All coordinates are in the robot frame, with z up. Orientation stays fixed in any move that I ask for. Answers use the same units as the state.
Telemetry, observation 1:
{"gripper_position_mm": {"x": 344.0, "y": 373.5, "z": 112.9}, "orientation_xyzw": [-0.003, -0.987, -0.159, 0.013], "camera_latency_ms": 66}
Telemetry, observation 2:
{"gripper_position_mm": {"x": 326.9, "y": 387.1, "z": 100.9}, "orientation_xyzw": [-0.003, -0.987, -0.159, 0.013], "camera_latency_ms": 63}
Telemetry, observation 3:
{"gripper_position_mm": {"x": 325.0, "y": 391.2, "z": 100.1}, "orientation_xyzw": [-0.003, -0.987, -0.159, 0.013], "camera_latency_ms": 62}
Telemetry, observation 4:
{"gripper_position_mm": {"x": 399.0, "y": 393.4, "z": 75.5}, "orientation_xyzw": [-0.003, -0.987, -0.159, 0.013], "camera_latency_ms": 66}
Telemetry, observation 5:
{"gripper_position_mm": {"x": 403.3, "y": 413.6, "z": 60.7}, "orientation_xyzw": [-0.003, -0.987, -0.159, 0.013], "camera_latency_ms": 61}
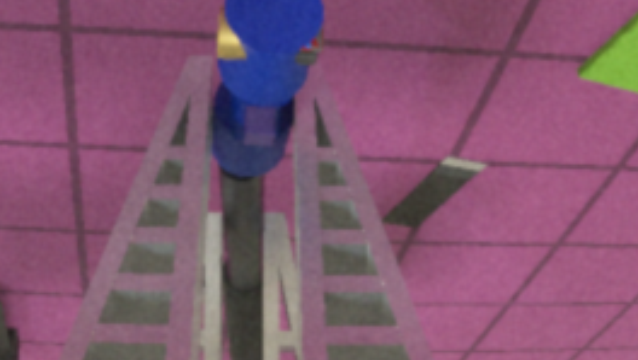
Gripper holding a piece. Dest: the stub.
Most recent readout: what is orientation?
[-0.003, -0.987, -0.159, 0.013]
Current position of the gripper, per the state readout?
{"x": 403.3, "y": 413.6, "z": 60.7}
